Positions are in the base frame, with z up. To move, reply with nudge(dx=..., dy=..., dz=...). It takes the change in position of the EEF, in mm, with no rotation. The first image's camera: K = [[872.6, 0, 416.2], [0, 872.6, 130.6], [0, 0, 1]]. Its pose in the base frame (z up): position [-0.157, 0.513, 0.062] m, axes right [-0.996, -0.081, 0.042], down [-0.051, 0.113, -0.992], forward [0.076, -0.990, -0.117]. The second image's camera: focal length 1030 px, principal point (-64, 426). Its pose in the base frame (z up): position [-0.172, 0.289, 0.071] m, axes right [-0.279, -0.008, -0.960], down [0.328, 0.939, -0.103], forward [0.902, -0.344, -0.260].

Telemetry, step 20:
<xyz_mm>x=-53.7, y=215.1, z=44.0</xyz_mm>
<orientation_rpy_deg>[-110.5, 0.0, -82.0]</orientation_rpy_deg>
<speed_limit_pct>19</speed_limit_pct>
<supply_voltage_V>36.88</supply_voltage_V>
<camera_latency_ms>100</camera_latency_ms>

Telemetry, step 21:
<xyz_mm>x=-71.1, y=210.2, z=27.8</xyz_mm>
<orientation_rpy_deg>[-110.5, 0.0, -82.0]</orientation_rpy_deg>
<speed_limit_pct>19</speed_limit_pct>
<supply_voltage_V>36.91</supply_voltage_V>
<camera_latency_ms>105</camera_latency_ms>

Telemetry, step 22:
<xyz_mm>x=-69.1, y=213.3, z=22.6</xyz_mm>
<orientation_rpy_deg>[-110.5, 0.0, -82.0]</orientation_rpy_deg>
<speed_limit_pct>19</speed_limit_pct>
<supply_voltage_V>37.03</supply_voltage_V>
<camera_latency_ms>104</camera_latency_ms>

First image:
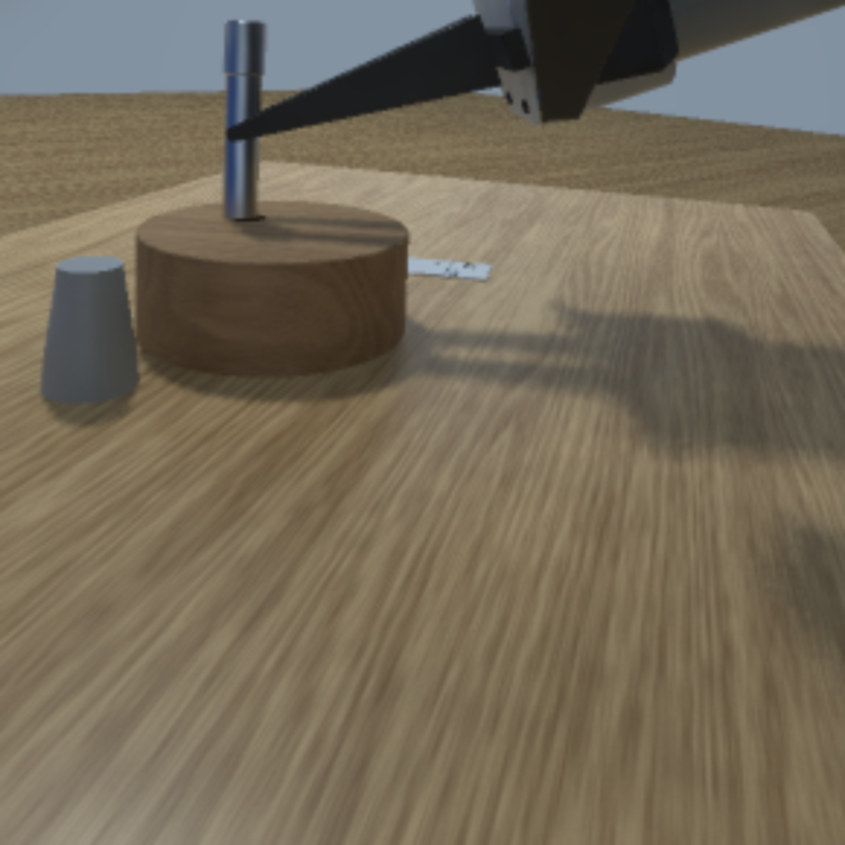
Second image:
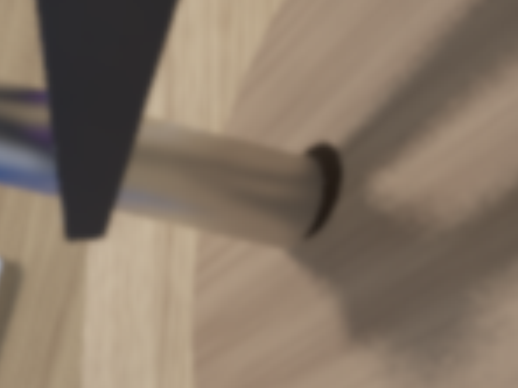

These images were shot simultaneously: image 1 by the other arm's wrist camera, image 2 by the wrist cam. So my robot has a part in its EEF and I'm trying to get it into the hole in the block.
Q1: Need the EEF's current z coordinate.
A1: 22.6
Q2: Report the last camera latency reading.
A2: 104 ms
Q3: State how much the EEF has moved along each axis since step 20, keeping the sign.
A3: x=-15.4, y=-1.8, z=-21.4
